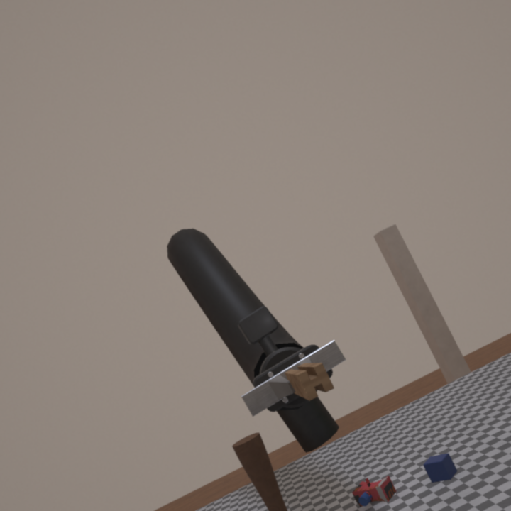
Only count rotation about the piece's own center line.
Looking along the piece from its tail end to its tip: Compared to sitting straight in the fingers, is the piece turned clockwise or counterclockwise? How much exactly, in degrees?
counterclockwise, 5 degrees

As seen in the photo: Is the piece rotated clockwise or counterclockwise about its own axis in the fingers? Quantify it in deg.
clockwise, 5 degrees

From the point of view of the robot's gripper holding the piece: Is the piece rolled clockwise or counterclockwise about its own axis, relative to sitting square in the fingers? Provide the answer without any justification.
counterclockwise
